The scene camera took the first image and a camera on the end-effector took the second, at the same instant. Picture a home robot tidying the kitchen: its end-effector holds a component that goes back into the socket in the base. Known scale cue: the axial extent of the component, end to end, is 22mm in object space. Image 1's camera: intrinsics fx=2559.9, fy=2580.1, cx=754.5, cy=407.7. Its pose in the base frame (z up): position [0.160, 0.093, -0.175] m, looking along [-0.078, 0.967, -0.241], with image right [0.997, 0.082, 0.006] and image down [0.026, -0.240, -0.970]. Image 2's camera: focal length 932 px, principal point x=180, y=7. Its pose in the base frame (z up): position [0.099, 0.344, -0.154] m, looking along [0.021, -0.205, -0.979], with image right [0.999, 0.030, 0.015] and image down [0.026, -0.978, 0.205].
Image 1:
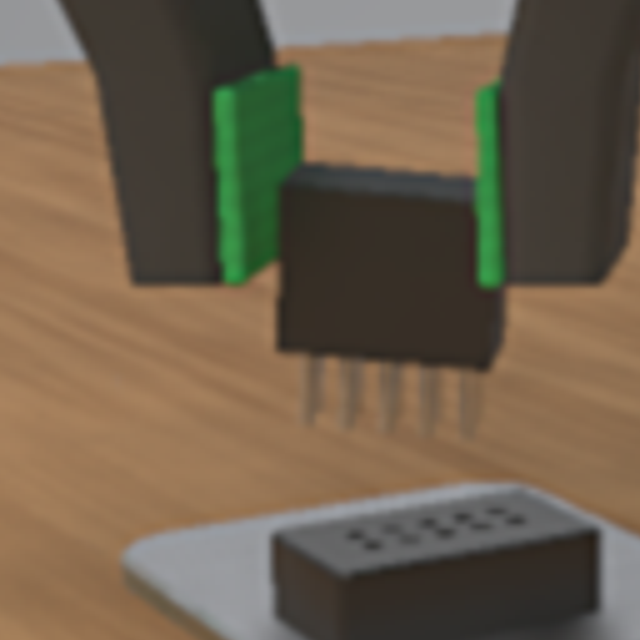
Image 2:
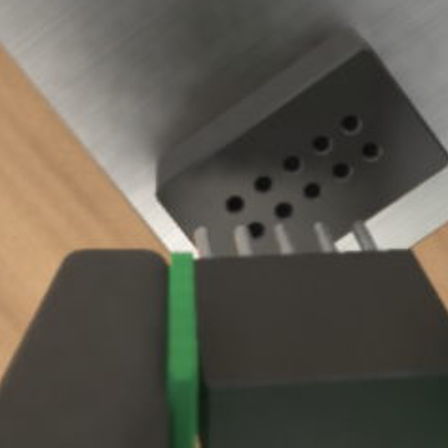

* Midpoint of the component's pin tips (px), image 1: x=390, y=424
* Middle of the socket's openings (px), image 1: x=436, y=528
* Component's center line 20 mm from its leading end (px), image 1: x=396, y=201
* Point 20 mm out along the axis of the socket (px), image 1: x=431, y=306
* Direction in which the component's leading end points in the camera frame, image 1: [-0.08, 0.94, 0.34]
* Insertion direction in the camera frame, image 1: [-0.01, 0.97, 0.24]
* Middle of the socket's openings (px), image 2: x=302, y=178
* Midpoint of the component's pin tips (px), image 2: x=280, y=248
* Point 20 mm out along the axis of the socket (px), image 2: x=339, y=277
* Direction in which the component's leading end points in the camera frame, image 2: [-0.09, -0.30, 0.95]
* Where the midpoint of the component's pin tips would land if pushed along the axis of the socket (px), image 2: x=267, y=201
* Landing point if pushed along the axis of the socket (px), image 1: x=393, y=535
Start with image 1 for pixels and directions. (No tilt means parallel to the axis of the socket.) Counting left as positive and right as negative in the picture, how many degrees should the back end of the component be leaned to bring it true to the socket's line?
3.1°
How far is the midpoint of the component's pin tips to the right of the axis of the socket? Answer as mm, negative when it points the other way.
-3.8
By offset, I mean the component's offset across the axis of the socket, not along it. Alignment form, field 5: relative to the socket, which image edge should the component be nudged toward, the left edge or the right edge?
Right edge
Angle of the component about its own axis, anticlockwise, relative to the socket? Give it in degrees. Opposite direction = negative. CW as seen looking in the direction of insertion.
-36.6
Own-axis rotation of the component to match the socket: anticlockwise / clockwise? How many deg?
Anticlockwise, 36.6°
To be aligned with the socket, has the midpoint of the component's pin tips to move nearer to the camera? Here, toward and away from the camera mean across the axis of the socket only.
No
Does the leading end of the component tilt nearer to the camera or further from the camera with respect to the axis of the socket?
Further
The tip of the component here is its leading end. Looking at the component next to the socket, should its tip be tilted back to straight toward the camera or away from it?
Its tip should be tilted back toward the camera.
